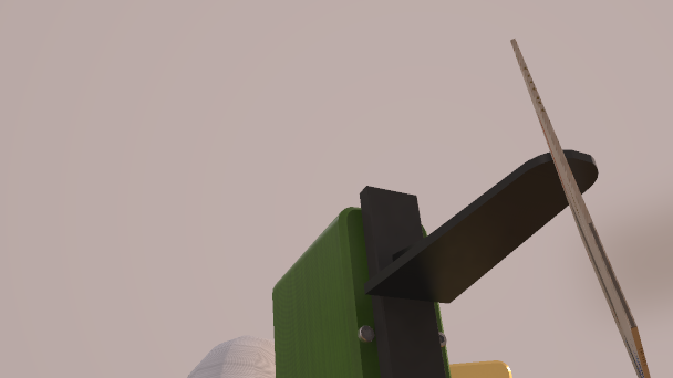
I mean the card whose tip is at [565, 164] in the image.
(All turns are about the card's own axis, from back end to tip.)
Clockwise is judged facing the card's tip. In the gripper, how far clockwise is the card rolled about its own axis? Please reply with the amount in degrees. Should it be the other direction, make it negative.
-6
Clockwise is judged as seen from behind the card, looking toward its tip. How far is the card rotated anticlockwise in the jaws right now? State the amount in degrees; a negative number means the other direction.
-6
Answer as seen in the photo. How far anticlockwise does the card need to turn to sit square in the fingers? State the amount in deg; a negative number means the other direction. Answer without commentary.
-6
